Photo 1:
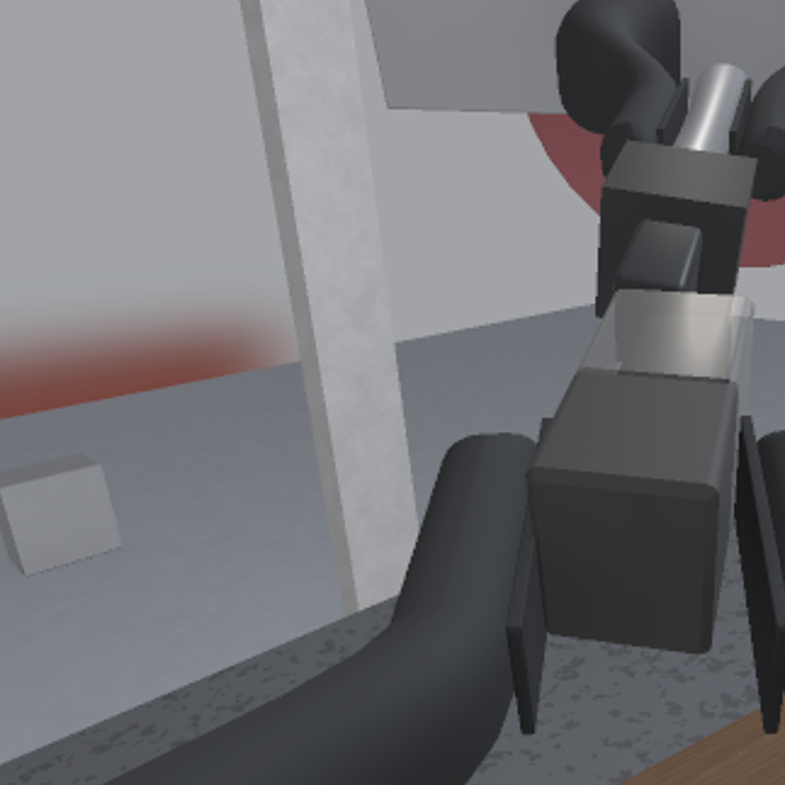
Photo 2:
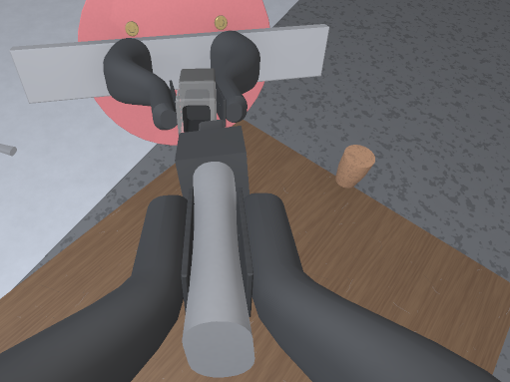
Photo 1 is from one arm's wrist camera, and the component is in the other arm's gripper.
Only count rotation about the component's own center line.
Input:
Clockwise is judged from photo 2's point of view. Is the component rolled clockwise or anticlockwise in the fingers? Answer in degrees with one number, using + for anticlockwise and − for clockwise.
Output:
5.9
